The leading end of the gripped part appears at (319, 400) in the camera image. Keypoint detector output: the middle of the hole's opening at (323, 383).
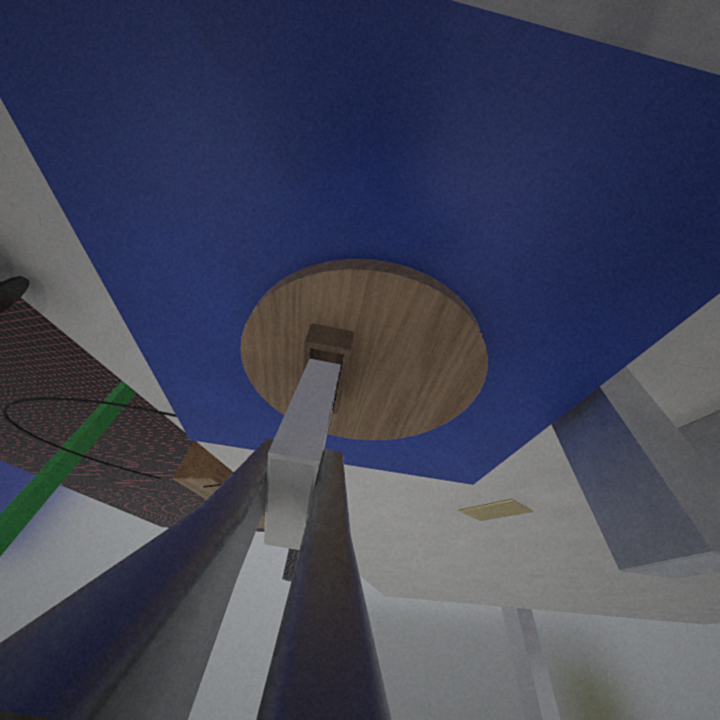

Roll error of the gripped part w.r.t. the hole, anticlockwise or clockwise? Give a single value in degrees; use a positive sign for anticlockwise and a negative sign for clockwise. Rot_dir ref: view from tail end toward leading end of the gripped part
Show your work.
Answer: Across its leading end, its midline runs from (306, 398) to (331, 402)
Matched to the hole, that would run from (306, 398) to (331, 402)
So it's rolled about 0°
Answer: 0

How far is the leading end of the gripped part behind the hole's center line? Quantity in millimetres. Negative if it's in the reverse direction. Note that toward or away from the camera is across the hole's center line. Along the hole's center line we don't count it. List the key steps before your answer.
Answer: Leading end at (319, 400), hole at (323, 383)
Gap along the axis ≈ 8.5 mm
Pushed straight in, it lands at (323, 382)
Its miss has a component of 0.9 px toward the viewer
Scale that way ≈ 1.64 px/mm
Offset = 0.9 / 1.64 = 0.5 mm
Answer: -0.5

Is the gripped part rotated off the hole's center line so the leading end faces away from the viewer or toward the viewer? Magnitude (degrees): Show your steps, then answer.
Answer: If it were straight, the gripped part would be seen about 55° from end-on
It's seen about 38° from end-on
Its tail end leans 55 - 38 = 17° toward the viewer, so its leading end points away from the viewer
Answer: 17 degrees away

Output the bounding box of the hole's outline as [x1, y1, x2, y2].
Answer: [306, 347, 344, 411]

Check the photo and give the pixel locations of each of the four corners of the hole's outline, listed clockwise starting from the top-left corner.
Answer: (309, 347), (344, 354), (333, 411), (306, 406)

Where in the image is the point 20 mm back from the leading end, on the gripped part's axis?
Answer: (307, 441)

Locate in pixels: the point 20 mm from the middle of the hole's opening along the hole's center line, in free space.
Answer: (312, 429)

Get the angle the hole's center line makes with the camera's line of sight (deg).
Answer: 51

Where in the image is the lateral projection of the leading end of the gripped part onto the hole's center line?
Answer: (319, 401)
